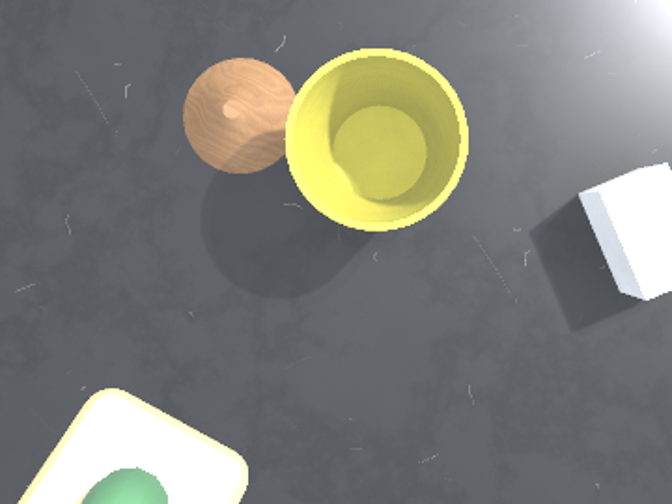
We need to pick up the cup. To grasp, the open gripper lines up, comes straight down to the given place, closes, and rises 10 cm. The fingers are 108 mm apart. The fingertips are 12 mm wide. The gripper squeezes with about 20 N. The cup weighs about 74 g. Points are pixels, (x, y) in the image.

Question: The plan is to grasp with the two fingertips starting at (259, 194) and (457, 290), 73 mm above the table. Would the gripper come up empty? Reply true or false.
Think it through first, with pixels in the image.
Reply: Way in: clear.
The fingers overlap it by 17 mm from their tips.
They only catch its edge, so the first finger pushes it aside.
Answer: true
